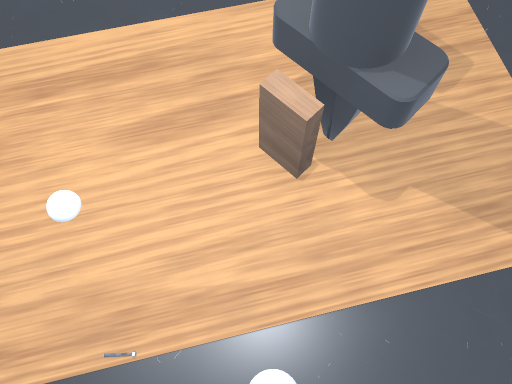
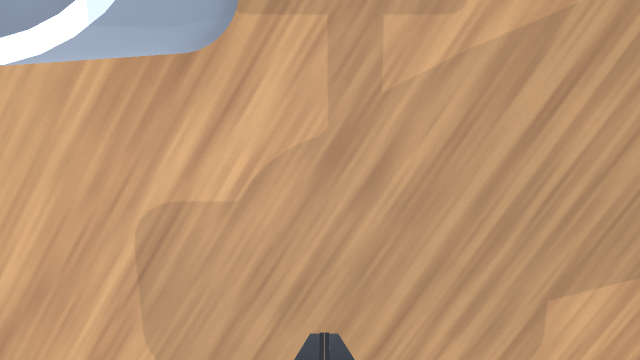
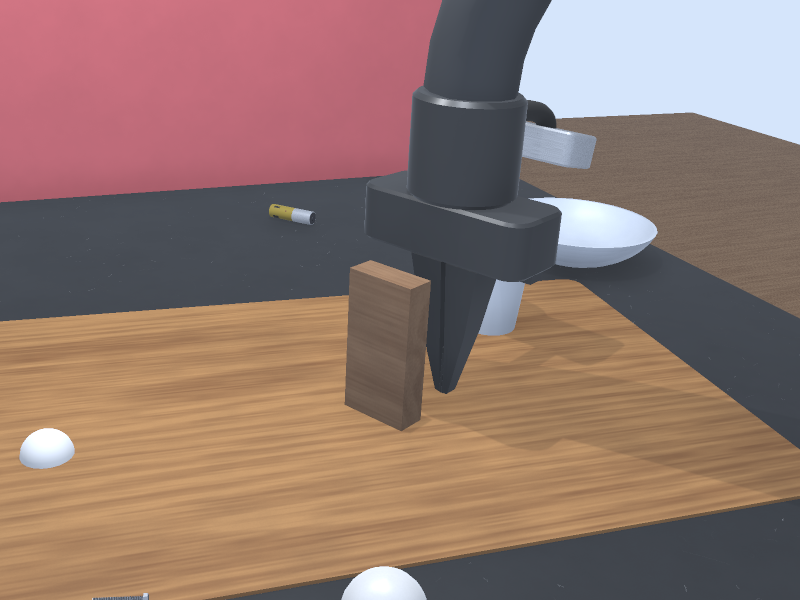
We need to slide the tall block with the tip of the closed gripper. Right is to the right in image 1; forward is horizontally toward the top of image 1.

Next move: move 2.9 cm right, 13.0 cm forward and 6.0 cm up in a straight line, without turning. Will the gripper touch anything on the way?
Yes.
